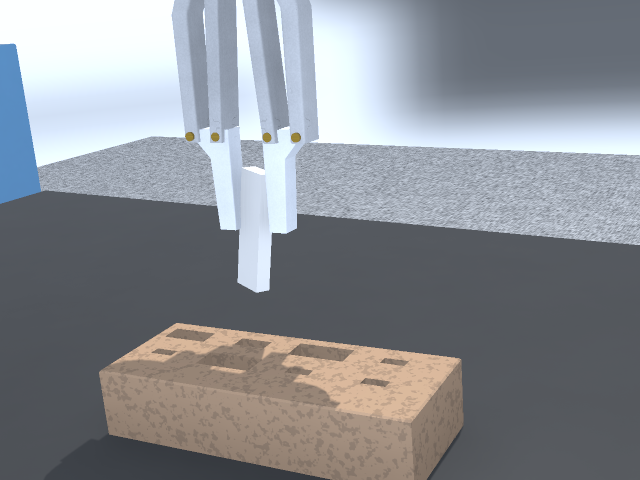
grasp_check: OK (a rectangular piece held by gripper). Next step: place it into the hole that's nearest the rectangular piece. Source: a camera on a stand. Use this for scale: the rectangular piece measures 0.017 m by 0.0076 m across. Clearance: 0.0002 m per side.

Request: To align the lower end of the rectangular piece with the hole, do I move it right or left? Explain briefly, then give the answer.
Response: Lower end at (253, 286), hole at (252, 343)
Gap along the axis ≈ 28.7 mm
Pushed straight in, it lands at (258, 339)
Its miss has a component of 6.4 px right
Scale that way ≈ 1.97 px/mm
Offset = 6.4 / 1.97 = 3.2 mm
=> Left
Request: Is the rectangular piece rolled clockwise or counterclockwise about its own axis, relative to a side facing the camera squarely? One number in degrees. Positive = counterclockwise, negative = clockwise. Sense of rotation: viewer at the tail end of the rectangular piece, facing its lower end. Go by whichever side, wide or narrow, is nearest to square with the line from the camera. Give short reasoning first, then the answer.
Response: Across its lower end, its midline runs from (246, 287) to (259, 285)
Square to the camera, that would run from (245, 285) to (260, 286)
So it's rolled about 35° counterclockwise
=> 35
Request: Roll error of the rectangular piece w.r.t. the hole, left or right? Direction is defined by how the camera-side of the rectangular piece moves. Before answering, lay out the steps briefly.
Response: Across its lower end, its midline runs from (246, 287) to (259, 285)
Matched to the hole, that would run from (249, 288) to (257, 284)
So it's rolled about 25° left
=> Left
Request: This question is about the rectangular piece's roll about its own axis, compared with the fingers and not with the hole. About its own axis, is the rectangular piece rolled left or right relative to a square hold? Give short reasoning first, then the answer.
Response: Across its lower end, its midline runs from (246, 287) to (259, 285)
Square in the fingers, that would run from (249, 288) to (257, 284)
So it's rolled about 25° left
=> Left
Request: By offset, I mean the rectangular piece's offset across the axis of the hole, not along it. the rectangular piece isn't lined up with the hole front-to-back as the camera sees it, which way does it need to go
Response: forward, toward the camera
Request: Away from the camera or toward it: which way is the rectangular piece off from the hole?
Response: away
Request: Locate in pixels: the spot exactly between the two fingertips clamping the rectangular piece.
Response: (258, 228)
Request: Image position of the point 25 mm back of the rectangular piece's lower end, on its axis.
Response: (255, 238)
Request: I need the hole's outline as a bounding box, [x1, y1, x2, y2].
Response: [234, 338, 271, 348]
